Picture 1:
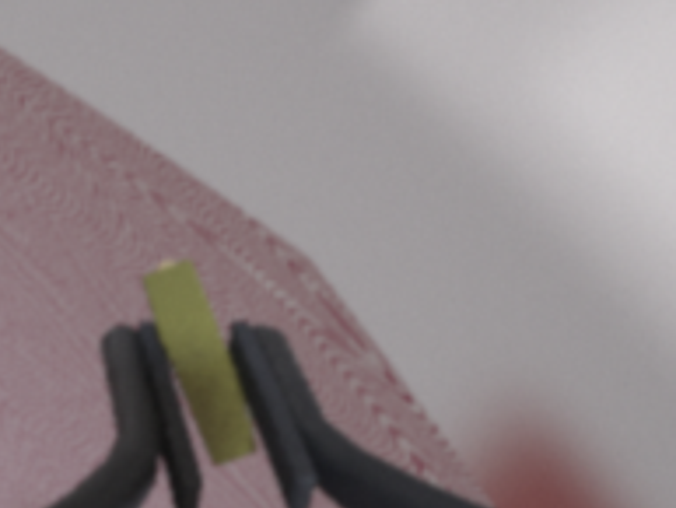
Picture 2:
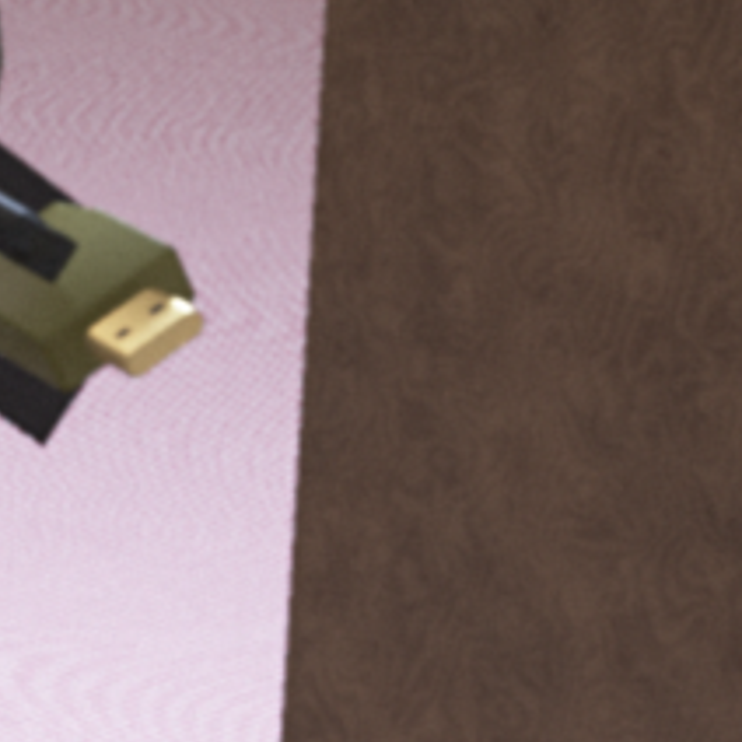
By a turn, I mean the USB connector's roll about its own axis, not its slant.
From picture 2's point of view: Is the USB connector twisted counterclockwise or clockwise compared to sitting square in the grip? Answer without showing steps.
clockwise
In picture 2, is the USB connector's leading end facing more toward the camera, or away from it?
toward
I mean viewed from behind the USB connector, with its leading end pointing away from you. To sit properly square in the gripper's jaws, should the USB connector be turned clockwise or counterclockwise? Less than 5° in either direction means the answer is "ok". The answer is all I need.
clockwise
